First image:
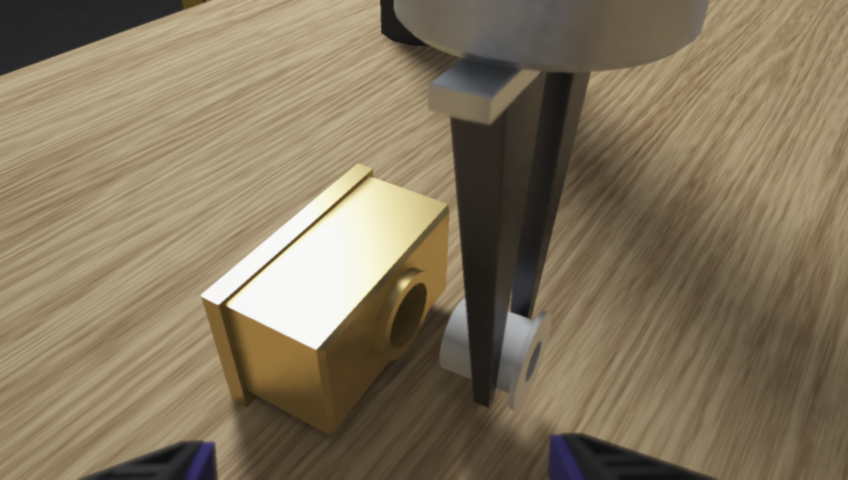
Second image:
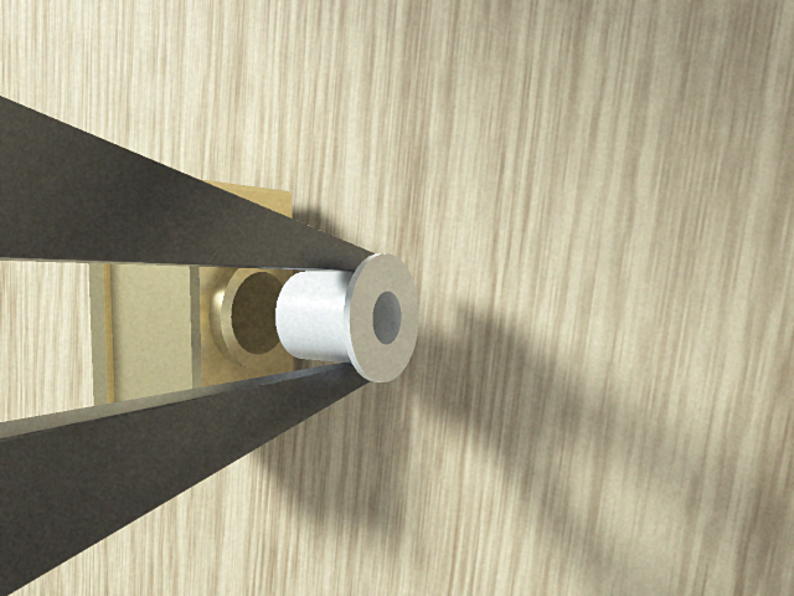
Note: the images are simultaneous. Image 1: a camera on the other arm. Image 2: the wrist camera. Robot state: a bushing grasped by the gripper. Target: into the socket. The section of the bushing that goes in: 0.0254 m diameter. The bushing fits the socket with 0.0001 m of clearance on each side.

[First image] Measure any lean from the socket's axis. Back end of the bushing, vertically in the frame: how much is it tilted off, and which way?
3°, up
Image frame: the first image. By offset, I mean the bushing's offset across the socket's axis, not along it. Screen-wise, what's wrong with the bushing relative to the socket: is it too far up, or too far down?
It's too far up on the screen.
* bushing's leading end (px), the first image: [456, 332]
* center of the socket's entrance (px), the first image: [409, 316]
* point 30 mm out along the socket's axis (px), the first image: [485, 349]
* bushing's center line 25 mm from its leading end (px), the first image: [524, 358]
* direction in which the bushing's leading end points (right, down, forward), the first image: [-0.89, -0.29, 0.37]
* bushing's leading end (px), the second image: [306, 315]
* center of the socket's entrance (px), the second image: [261, 313]
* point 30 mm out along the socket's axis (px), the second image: [341, 319]
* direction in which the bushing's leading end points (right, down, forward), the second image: [-0.85, -0.01, 0.52]
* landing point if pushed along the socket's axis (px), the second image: [258, 311]
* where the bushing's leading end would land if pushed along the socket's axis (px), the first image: [409, 312]
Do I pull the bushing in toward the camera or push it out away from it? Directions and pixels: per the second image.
Push it out away from the camera, 1.4 mm.
